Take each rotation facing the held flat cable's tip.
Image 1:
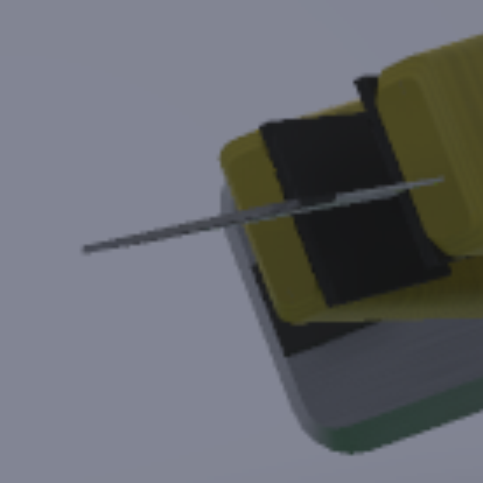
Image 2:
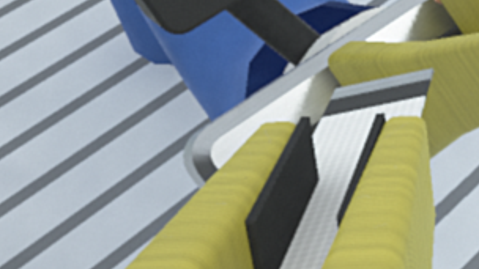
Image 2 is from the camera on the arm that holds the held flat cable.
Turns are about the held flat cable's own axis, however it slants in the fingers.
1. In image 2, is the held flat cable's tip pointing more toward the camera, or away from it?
Away
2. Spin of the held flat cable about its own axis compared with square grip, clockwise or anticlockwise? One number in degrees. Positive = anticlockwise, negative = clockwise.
-10
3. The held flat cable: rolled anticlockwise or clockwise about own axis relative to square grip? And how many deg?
10° clockwise
